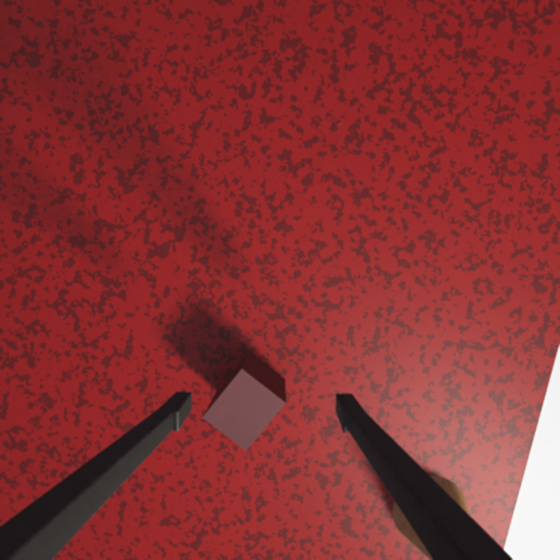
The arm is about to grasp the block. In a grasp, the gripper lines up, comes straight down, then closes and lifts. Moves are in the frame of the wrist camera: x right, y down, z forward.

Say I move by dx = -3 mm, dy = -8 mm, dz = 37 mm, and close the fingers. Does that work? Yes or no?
No
